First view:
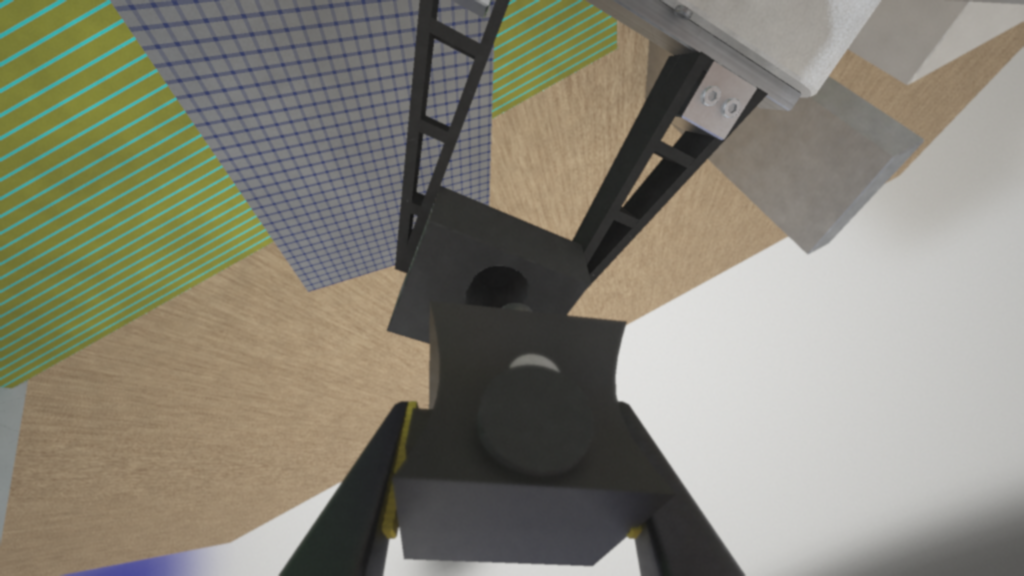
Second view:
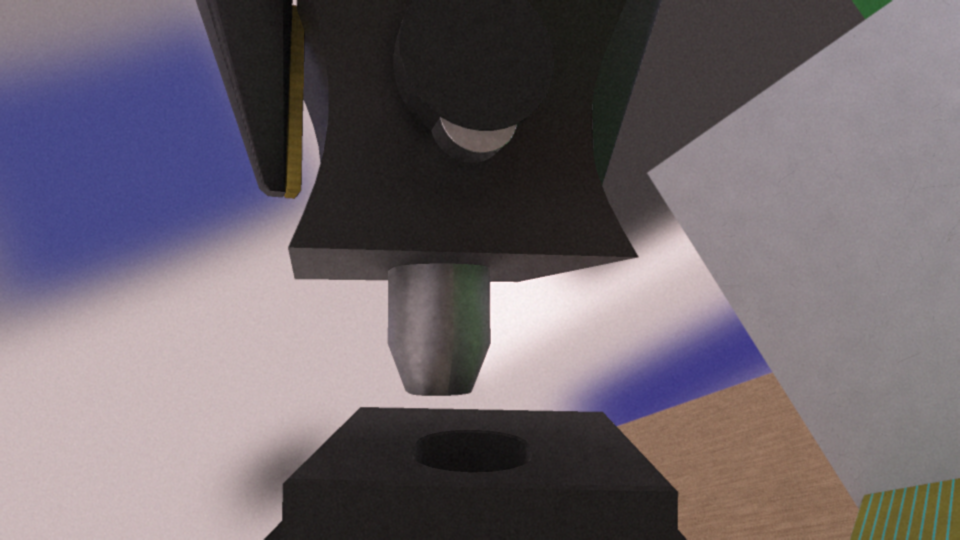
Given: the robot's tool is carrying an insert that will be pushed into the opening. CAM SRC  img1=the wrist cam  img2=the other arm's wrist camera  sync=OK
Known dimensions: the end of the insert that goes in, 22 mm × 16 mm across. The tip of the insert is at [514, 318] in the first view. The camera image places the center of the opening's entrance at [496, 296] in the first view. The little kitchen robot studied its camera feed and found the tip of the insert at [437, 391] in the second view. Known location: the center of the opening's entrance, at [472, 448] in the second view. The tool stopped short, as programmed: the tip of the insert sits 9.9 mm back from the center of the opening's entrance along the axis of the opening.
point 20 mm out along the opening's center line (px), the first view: [494, 339]
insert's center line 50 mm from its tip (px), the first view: [515, 483]
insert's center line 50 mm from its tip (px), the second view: [437, 101]
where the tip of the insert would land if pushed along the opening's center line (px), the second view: [436, 450]
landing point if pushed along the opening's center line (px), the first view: [514, 297]

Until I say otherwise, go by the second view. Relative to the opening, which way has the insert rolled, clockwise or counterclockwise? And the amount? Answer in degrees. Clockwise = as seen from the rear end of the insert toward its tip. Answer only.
counterclockwise, 17 deg

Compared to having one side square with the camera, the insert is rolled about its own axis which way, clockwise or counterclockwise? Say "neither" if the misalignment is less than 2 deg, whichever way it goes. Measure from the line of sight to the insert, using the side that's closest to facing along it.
counterclockwise

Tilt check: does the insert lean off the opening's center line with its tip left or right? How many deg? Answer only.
right, 1 deg

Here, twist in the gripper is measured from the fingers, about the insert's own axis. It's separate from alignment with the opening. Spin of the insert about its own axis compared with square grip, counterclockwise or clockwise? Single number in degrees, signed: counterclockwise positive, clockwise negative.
-9

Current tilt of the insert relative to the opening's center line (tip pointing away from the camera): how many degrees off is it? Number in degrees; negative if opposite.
-4

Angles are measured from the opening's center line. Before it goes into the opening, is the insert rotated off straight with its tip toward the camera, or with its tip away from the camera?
It's rotated with its tip toward the camera.

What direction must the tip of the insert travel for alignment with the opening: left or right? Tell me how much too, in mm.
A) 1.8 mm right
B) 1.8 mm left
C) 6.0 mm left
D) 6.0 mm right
D

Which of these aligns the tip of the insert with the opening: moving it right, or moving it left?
right

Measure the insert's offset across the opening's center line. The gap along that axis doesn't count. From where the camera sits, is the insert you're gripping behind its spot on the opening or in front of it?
In front

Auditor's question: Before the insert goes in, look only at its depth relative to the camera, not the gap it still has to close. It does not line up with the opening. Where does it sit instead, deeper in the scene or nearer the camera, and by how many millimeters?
Nearer the camera, 1.6 mm

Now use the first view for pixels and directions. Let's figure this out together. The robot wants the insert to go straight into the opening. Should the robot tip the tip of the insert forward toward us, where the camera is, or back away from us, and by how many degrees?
Back away from us, 4 degrees.

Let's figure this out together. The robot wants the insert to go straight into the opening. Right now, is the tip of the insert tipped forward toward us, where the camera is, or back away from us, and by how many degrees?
Forward toward us, 4 degrees.

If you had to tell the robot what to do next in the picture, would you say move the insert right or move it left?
I'd say move it left.
